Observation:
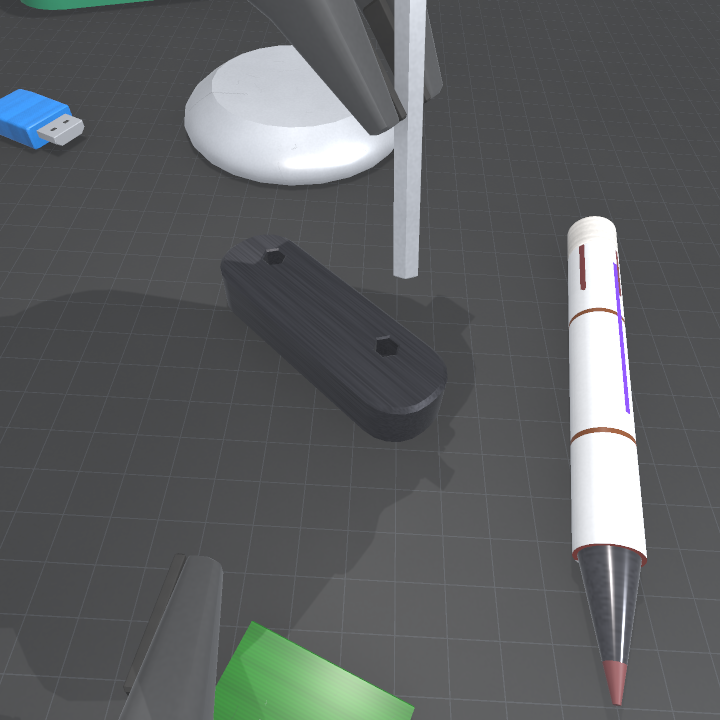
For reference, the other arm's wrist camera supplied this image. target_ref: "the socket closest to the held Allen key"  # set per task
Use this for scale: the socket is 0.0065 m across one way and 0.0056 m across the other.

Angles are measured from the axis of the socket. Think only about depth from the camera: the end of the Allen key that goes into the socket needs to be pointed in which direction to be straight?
Away from the camera
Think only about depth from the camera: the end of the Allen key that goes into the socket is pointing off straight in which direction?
Toward the camera
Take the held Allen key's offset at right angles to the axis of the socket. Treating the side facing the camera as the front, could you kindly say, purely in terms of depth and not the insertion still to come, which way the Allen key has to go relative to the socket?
Toward the back
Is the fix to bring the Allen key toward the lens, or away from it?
Away from the lens, 1.5 mm.
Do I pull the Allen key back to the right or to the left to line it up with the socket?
left
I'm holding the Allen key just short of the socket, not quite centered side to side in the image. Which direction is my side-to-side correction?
Leftward.
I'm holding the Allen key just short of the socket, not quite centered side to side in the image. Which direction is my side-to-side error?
Rightward.
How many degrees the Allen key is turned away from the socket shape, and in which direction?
9.3° counterclockwise
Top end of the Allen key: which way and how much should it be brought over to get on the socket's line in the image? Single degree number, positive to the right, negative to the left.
5.9°
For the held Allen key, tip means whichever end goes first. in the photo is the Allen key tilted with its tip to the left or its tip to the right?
right
